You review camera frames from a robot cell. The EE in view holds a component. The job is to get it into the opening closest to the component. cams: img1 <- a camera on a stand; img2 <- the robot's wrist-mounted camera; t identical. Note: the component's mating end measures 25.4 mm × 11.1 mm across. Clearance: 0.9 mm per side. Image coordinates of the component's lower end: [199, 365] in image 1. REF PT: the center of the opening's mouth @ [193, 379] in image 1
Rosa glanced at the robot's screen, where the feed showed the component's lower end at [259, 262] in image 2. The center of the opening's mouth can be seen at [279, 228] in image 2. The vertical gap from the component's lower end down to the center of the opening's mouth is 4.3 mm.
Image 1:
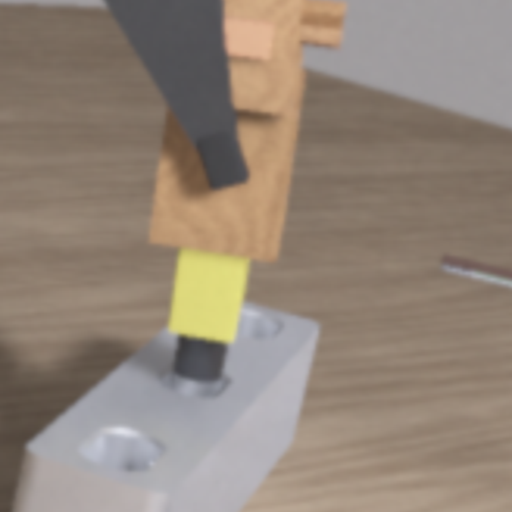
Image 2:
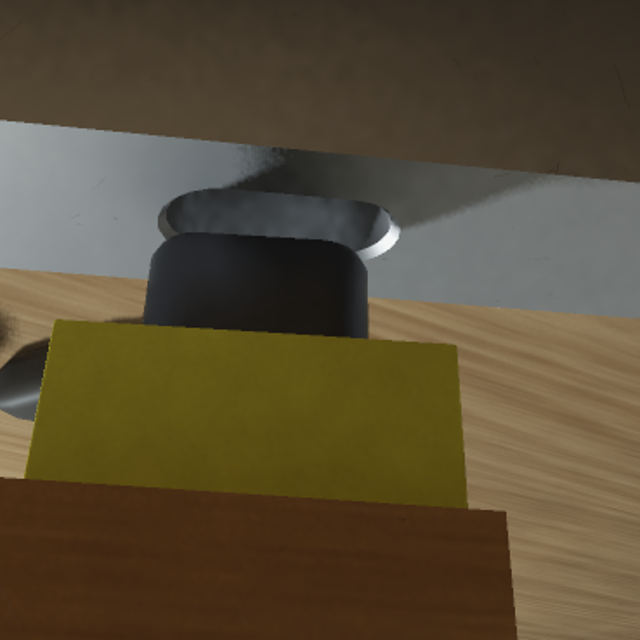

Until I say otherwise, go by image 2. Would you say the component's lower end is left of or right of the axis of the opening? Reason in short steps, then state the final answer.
Tip at [259, 262], opening at [279, 228]
Gap along the axis ≈ 4.3 mm
Pushed straight in, it lands at [258, 231]
Its miss has a component of 20.6 px left
Scale that way ≈ 8.39 px/mm
Offset = 20.6 / 8.39 = 2.5 mm
Answer: Left
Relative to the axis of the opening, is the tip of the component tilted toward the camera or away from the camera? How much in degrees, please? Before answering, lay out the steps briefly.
If it were straight, the component would be seen about 60° from end-on
It's seen about 55° from end-on
Its tail end leans 60 - 55 = 5° toward the camera, so its tip points away from the camera
Answer: Away, 5 deg
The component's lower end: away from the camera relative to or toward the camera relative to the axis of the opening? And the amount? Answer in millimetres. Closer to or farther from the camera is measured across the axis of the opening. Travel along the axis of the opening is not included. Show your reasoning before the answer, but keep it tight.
Image 2: tip at [259, 262], opening at [279, 228]
Image 1: tip at [199, 365], opening at [193, 379]
Let g be the gap along the axis, d the offset away from image 2's camera, and s the offset to the right in image 2
s ≈ -2.5 mm
In image 2 it looks 3.9 mm out along the axis: 0.85 g + 0.53 d + 0.01 s = 3.9
In image 1 it looks 0.5 mm across the axis (right is positive): 1.0 d - 0.04 s = 0.5
Solving: g = 4.4 mm, d = 0.4 mm
Answer: Away, 0.4 mm
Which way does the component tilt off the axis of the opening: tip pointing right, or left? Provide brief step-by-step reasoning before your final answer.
Tip at [259, 262]
30 mm back along its center line: [243, 507]
If it were straight, that would be at [262, 516]
The difference has a component of 17.9 px left
At about 9.87 px/mm, that's 17.9 / 9.87 = 1.8 mm
Its tail end leans asin(1.8 / 30) = 3° that way, so its tip points right
Answer: Right
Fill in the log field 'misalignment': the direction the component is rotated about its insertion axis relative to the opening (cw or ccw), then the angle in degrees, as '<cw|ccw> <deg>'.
ccw 9
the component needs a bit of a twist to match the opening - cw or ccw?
cw
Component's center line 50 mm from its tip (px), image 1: [228, 160]
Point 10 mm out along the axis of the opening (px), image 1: [203, 339]
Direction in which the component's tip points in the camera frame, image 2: [0.06, -0.80, 0.60]
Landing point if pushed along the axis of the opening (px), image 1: [195, 382]
